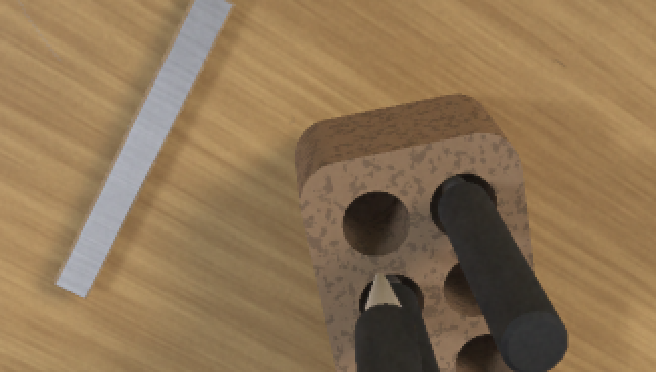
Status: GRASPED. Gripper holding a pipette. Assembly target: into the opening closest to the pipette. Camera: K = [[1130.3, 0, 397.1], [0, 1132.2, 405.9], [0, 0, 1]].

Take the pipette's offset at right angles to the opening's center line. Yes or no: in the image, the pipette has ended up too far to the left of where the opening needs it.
Yes
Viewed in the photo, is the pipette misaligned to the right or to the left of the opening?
Left
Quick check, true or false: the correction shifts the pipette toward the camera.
True
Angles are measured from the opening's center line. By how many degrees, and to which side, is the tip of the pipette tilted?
4° to the right
